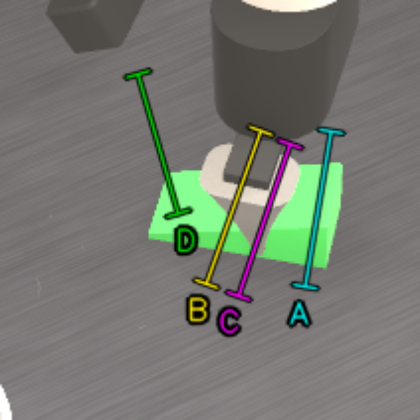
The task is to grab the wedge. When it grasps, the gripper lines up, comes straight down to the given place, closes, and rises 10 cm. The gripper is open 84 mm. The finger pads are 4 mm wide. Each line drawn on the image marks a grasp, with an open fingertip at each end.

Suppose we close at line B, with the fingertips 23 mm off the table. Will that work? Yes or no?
No
